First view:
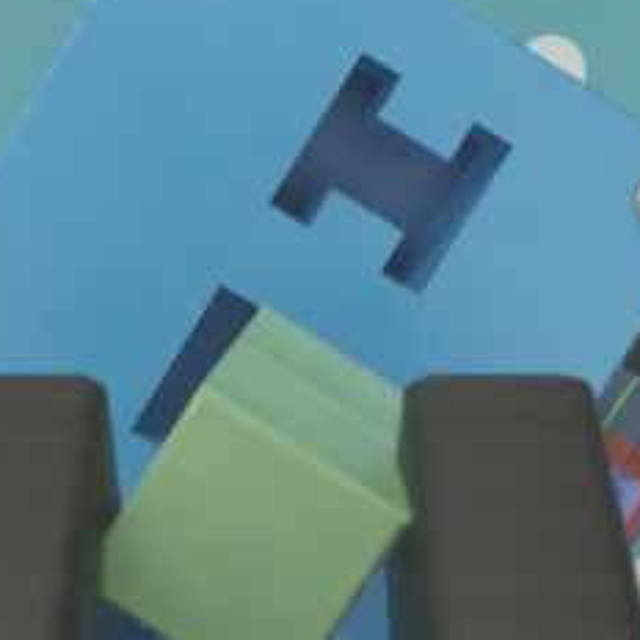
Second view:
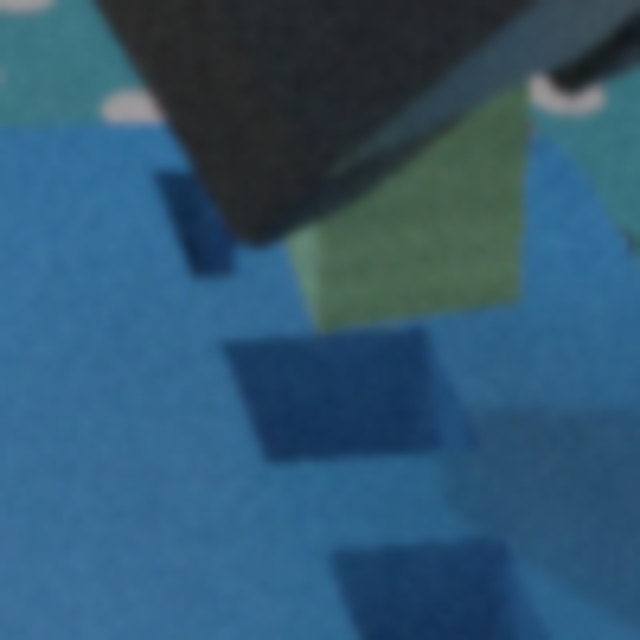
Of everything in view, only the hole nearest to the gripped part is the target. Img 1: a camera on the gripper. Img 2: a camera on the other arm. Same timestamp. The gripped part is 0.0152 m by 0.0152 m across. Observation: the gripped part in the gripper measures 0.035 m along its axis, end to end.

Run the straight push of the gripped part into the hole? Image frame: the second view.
Not yet. Swing the gripped part's tail end 3.9 deg right and 6.9 deg away from the camera, pivoting on its tip. Move the gripped part 2 mm left and 3 mm towards the camera. Then slide it straight in.

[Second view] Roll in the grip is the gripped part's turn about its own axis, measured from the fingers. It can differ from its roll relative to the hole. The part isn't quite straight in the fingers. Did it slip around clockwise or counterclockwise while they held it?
It slipped around clockwise, 31.8 degrees.

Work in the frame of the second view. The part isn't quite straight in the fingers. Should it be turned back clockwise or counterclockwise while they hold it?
It should be turned back counterclockwise, 31.8 degrees.
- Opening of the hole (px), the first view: (249, 402)
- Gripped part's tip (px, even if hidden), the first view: (293, 422)
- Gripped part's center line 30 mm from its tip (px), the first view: (250, 529)
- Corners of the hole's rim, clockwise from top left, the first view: (220, 284), (368, 374), (277, 519), (129, 431)
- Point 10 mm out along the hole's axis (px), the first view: (250, 424)
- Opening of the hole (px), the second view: (348, 393)
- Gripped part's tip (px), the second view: (393, 259)
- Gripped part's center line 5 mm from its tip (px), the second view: (394, 206)
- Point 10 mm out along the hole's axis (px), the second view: (360, 281)
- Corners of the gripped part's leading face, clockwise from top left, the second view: (279, 216), (460, 190), (510, 304), (322, 332)
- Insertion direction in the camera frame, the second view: [-0.05, 0.87, 0.50]
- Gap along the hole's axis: 10 mm
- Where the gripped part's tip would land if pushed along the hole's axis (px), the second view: (380, 374)
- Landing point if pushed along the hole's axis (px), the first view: (288, 399)
